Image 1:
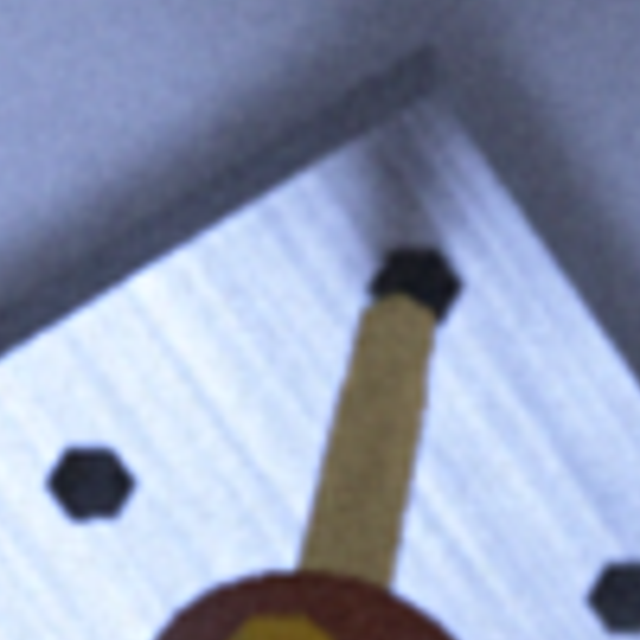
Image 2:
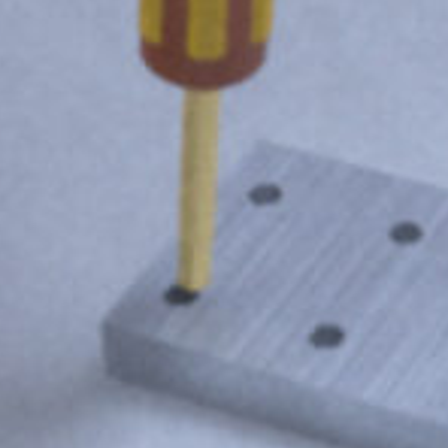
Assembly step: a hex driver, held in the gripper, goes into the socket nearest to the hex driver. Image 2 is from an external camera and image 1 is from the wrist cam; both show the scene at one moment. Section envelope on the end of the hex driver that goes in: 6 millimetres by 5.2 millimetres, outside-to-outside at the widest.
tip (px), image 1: x=397, y=330
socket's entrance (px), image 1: x=415, y=288
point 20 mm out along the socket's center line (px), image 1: x=425, y=401
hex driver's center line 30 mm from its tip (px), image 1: x=350, y=549
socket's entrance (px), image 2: x=181, y=293
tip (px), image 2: x=194, y=280
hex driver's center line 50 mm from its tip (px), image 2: x=203, y=45
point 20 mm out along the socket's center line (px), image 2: x=169, y=198
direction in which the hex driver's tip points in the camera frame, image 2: [-0.10, 0.82, 0.56]
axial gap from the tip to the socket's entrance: 3 mm
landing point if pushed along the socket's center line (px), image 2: x=195, y=293
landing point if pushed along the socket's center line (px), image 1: x=396, y=315

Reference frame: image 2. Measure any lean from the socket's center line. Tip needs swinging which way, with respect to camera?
Toward the camera.

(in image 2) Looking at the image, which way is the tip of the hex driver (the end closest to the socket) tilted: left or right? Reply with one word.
left

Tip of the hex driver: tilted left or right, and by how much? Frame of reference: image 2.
Left by 7°

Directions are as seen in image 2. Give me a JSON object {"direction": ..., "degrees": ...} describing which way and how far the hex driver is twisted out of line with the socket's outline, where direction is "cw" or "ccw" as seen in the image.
{"direction": "ccw", "degrees": 24}

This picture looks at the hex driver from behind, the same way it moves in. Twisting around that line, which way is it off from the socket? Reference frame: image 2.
Counterclockwise.

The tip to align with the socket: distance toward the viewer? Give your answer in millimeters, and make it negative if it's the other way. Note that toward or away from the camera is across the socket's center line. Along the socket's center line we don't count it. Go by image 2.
0

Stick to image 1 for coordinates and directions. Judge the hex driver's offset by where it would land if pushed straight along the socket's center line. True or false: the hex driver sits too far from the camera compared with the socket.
True

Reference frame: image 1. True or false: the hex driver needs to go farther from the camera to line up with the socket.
False

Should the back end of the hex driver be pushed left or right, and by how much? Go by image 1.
Right, 7°

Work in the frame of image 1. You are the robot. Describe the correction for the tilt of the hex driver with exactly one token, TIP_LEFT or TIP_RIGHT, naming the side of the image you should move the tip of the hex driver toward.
TIP_LEFT
